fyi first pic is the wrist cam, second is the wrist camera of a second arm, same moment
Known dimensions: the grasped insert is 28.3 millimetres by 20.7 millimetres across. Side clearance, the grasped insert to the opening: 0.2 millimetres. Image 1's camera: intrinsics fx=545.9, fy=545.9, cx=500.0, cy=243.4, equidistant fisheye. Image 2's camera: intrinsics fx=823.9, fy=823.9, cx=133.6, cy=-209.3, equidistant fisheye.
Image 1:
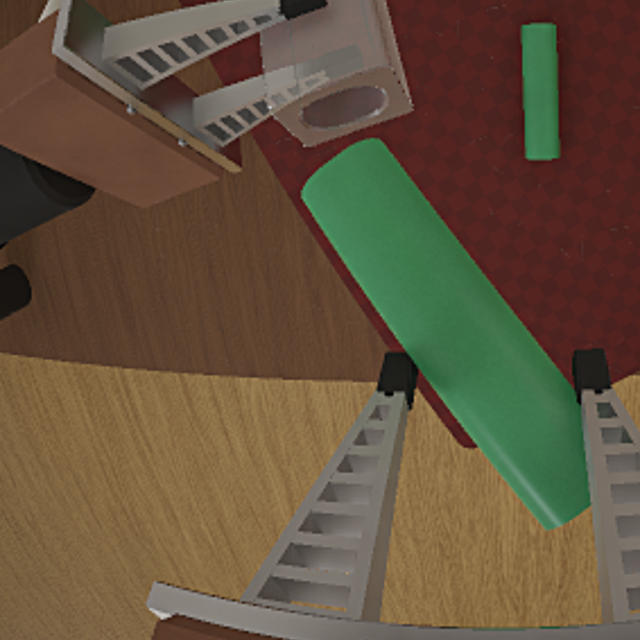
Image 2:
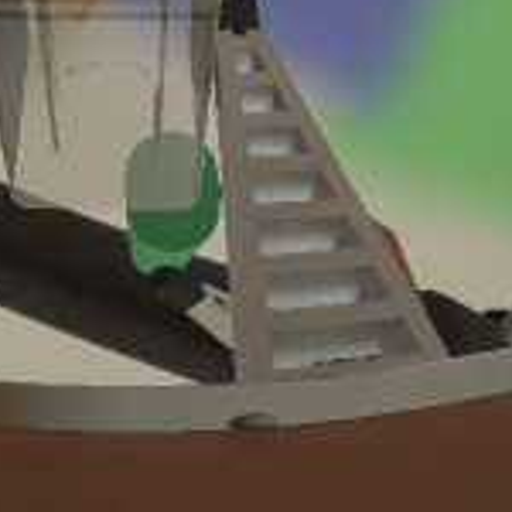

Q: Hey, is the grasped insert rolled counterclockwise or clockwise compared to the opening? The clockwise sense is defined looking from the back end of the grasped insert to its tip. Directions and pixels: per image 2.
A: Clockwise

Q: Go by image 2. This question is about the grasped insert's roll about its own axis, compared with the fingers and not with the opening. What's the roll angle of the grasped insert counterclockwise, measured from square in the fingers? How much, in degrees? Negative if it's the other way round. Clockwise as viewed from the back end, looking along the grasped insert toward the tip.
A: 0.7

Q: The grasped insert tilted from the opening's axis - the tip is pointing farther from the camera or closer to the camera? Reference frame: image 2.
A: Closer
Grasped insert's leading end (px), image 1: (343, 172)
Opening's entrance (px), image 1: (344, 109)
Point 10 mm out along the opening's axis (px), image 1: (349, 136)
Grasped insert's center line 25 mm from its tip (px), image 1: (391, 239)
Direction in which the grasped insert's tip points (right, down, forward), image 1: [-0.61, -0.77, 0.20]
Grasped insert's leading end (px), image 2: (172, 191)
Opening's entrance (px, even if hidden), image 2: (107, 119)
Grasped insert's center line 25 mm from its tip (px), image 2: (168, 205)
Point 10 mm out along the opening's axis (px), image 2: (108, 147)
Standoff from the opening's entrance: 27.8 mm
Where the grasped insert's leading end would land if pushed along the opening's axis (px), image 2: (177, 121)
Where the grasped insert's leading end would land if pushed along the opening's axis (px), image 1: (327, 91)

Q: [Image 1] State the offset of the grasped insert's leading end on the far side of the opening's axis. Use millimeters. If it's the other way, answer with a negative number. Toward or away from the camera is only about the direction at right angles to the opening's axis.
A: -13.1
